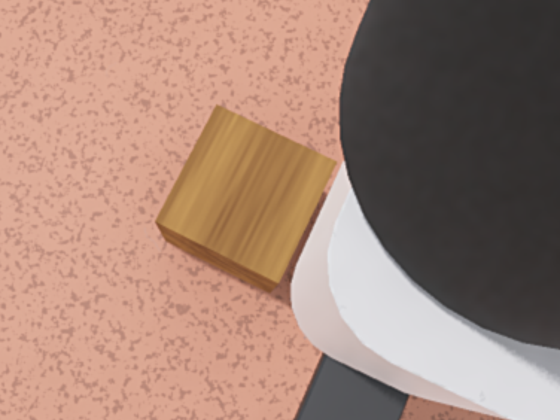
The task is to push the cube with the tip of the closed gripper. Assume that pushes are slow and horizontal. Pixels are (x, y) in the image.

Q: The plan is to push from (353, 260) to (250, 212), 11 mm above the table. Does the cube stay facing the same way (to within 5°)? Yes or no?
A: Yes
